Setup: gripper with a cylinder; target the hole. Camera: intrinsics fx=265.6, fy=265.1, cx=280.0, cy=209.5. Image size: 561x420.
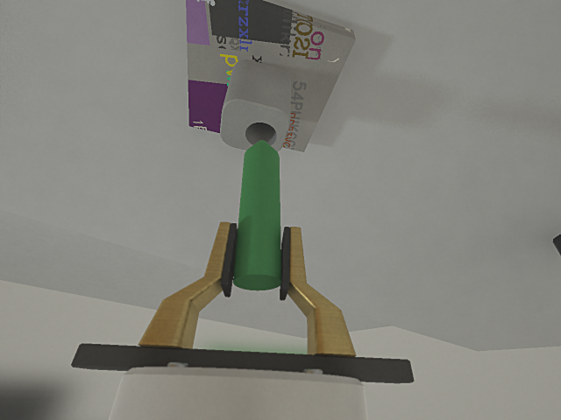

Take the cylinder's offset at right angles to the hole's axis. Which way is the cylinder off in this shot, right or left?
It's off to the right.
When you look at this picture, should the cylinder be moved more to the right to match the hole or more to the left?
left
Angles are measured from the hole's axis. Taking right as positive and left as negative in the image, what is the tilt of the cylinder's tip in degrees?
-3°
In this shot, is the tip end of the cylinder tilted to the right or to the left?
It's tilted to the left.
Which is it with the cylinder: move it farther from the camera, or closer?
Move it farther from the camera, 7.4 mm.
